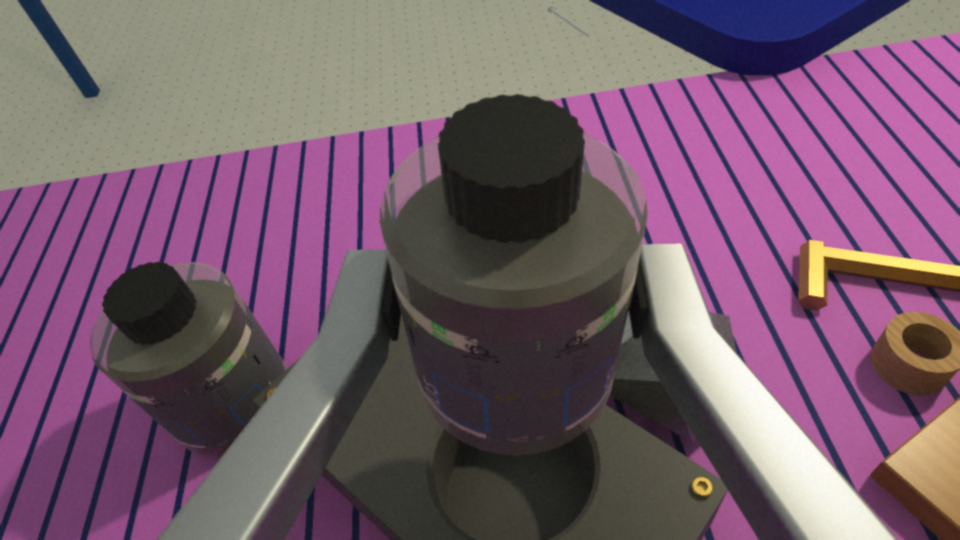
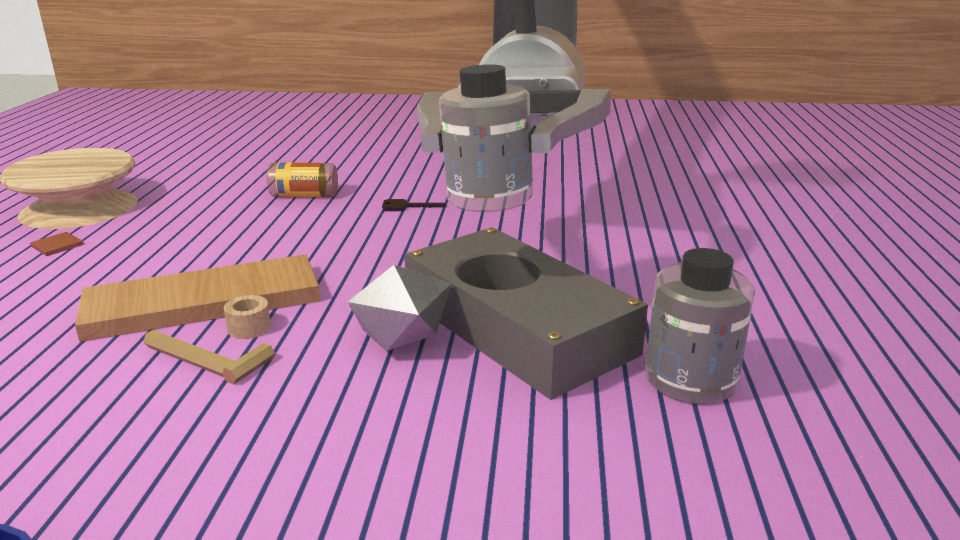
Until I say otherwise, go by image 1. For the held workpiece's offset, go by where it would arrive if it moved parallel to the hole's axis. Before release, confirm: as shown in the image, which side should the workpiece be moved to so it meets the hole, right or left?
Left
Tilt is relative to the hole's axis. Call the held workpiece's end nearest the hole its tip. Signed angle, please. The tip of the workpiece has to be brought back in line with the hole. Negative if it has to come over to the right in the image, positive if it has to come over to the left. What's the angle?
-3.7°
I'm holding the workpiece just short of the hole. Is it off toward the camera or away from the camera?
It's off away from the camera.
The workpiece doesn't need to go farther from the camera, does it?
No, it doesn't.
